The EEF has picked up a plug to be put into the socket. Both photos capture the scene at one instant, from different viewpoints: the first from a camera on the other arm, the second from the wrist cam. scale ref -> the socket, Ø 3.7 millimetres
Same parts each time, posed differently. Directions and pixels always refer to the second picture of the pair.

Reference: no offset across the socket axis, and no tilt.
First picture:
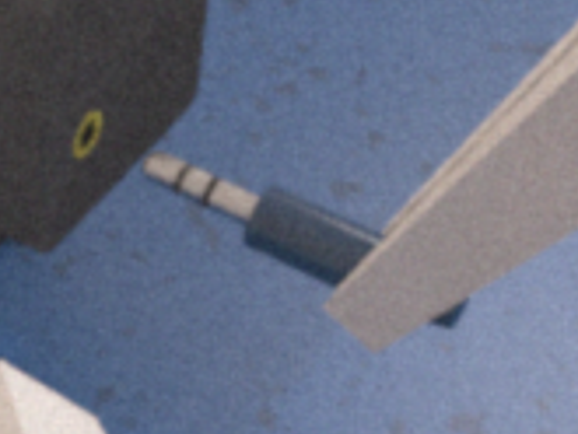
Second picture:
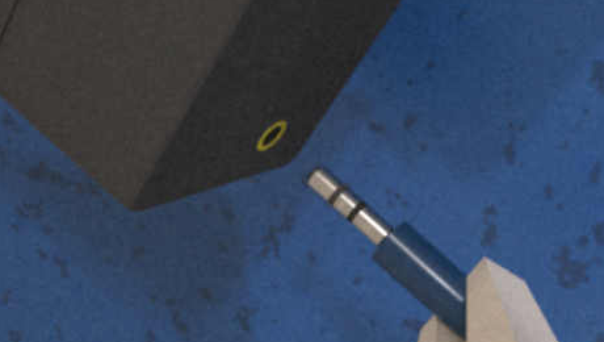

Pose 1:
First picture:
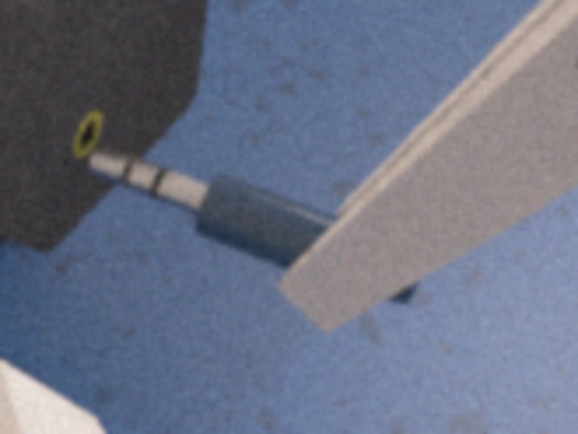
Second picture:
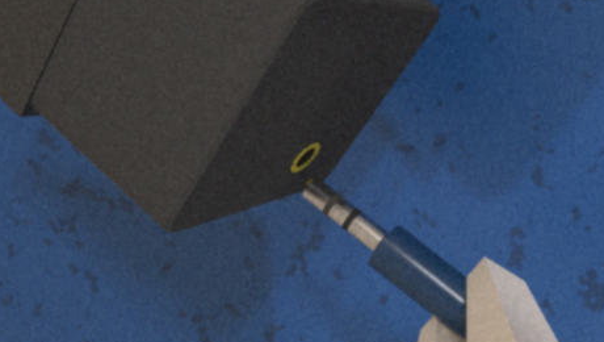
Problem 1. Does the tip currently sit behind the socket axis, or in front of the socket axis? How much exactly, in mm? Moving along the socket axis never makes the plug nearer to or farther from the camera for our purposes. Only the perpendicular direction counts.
Behind, 1.2 mm
